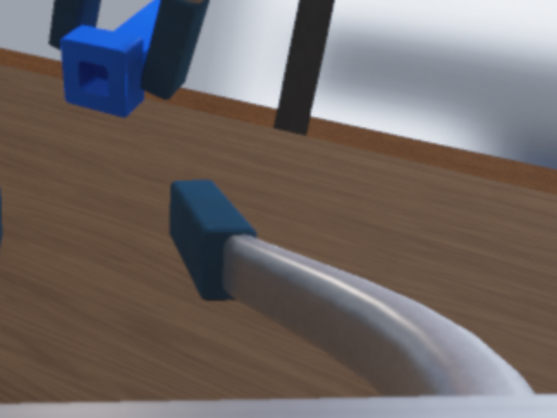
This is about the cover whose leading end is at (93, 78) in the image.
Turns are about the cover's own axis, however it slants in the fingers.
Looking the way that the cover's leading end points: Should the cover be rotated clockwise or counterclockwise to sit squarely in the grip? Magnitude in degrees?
Counterclockwise, 14.1°

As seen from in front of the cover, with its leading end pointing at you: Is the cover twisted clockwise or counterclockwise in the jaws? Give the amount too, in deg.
Counterclockwise, 14.1°
